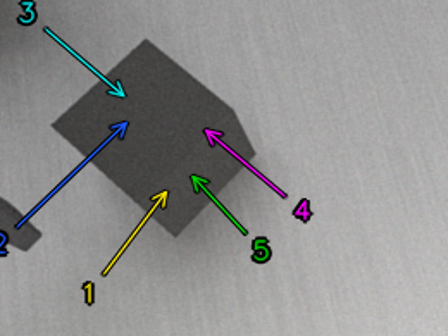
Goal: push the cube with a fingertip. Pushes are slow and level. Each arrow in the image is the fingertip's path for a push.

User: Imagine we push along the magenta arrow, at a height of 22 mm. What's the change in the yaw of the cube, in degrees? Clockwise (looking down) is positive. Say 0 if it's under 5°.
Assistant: -23
